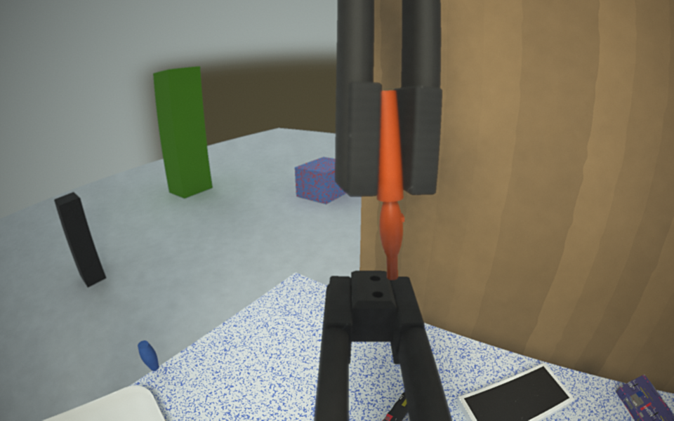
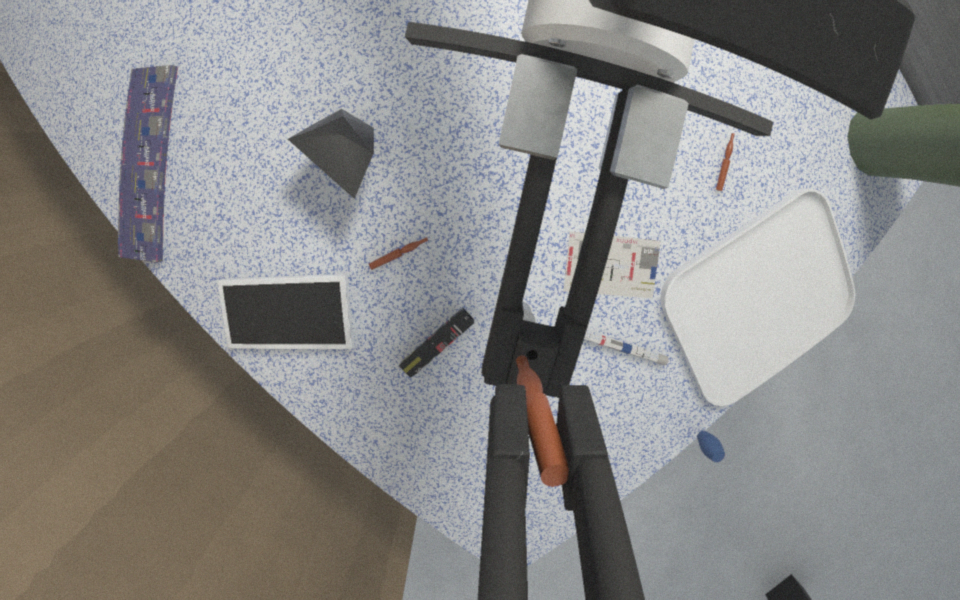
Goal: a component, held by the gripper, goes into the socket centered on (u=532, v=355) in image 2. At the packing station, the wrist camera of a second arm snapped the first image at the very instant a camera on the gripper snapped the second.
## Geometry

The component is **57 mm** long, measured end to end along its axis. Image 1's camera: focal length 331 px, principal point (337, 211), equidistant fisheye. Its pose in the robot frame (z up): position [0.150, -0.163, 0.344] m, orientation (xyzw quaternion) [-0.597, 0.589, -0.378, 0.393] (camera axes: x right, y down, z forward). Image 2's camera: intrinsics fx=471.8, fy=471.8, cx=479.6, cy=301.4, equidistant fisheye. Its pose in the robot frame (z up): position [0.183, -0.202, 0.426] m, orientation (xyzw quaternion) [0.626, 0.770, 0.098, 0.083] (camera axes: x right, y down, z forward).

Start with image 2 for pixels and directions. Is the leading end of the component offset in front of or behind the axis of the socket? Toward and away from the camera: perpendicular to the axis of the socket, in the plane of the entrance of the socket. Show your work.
Image 2: tip at (521, 360), socket at (532, 355)
Image 1: tip at (392, 277), socket at (377, 294)
Let g be the gap along the axis, d the offset away from image 2's camera, and s the offset to the right in image 2
s ≈ -3.7 mm
In image 2 it looks 1.2 mm out along the axis: 0.46 g + 0.89 d + 0.02 s = 1.2
In image 1 it looks 5.8 mm out along the axis: 0.85 g + 0.47 d - 0.23 s = 5.8
Solving: g = 7.0 mm, d = -2.2 mm
Answer: In front
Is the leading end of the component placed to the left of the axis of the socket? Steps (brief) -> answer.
Tip at (521, 360), socket at (532, 355)
Gap along the axis ≈ 7.1 mm
Pushed straight in, it lands at (521, 350)
Its miss has a component of 10.7 px to the left
Scale that way ≈ 2.94 px/mm
Offset = 10.7 / 2.94 = 3.6 mm
Answer: Yes
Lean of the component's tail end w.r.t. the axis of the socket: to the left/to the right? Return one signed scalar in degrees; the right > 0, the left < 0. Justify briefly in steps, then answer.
Tip at (521, 360)
50 mm back along its center line: (550, 456)
If it were straight, that would be at (527, 458)
The difference has a component of 22.8 px to the right
At about 4.27 px/mm, that's 22.8 / 4.27 = 5.3 mm
Its tail end leans asin(5.3 / 50) = 6° that way, so its tip points to the left
Answer: 6
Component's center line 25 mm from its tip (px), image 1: (390, 202)
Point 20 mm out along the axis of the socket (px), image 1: (382, 238)
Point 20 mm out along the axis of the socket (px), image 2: (535, 385)
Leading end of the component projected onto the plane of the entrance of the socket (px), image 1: (390, 296)
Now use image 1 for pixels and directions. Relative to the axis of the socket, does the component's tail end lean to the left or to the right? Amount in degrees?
6° left
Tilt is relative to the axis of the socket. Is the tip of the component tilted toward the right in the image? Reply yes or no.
yes
